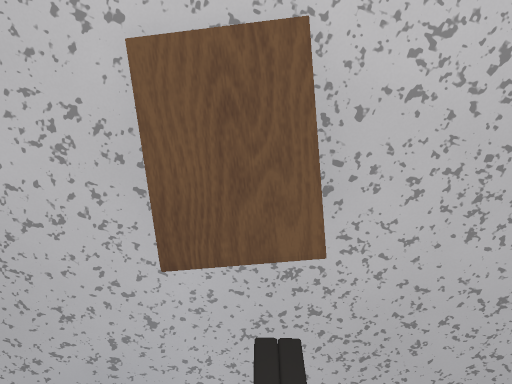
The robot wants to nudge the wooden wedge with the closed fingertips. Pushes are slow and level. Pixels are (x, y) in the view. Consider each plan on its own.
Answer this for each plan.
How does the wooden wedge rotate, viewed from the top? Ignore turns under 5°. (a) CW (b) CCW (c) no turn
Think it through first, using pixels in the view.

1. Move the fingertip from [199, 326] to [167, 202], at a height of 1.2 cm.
Center of mass: [235, 174]
Looking along the push, its line passes 2.2 cm left of the center of mass.
Pushing on the left turns it clockwise.
Answer: a

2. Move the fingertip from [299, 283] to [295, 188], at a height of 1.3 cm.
Center of mass: [235, 174]
Looking along the push, its line passes 1.9 cm right of the center of mass.
Pushing on the right turns it counterclockwise.
Answer: b
